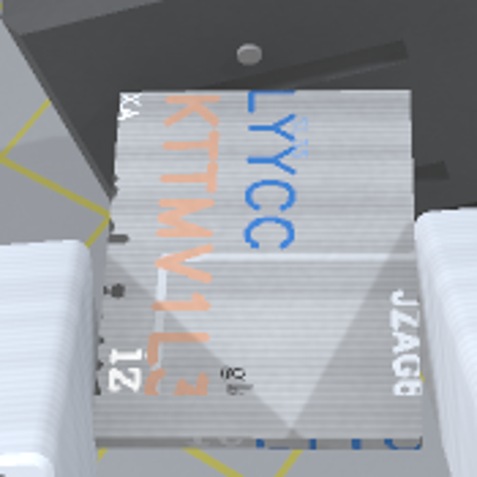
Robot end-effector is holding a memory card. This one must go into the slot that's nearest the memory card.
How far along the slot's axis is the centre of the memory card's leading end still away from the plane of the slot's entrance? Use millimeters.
1.2 mm

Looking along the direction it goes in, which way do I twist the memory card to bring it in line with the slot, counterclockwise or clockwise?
Twist it 13° counterclockwise.

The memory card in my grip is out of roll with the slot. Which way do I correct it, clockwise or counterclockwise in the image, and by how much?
Counterclockwise, by 13°.

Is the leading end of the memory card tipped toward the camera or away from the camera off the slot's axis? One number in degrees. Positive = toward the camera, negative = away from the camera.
1

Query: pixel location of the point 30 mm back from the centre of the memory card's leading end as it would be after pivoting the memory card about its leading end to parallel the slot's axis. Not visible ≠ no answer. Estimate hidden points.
[293, 413]

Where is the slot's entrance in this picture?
[263, 83]

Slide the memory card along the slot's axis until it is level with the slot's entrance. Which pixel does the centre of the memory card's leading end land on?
[264, 85]

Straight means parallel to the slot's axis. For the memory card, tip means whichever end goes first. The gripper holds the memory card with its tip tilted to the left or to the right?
The tip is tilted to the right.

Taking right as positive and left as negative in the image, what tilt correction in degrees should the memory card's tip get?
-5°

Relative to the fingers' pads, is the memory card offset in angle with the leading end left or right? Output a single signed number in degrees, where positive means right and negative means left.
5

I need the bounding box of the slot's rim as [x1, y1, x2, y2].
[117, 39, 410, 126]

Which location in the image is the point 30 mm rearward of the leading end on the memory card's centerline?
[257, 418]

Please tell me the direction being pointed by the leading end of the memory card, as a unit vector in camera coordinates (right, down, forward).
[0.03, -0.79, 0.61]

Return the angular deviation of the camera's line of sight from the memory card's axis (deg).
52°

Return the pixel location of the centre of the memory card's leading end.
[265, 97]
